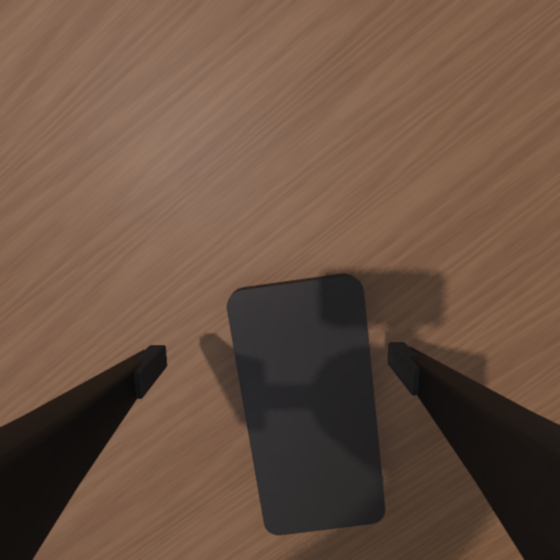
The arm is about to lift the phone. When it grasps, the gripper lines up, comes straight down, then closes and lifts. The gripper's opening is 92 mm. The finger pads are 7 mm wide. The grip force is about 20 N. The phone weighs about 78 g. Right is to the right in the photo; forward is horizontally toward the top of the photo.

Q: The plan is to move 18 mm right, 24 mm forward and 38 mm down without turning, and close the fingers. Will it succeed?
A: No
